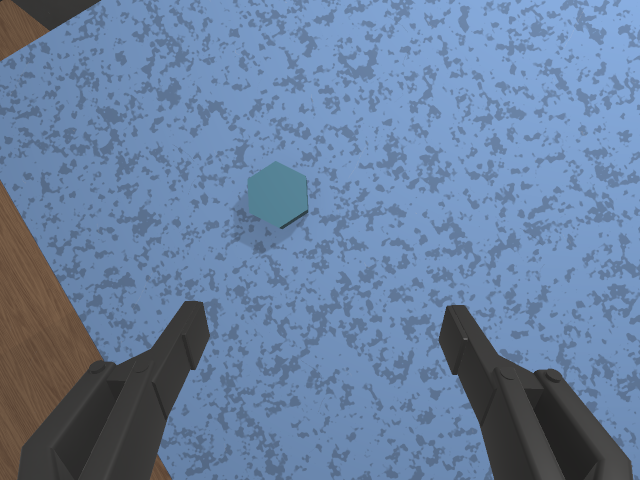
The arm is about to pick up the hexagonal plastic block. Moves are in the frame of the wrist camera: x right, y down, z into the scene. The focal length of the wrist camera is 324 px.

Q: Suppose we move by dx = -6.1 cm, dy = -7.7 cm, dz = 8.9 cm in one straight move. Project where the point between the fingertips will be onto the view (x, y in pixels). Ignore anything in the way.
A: (239, 185)

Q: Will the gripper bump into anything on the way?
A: No
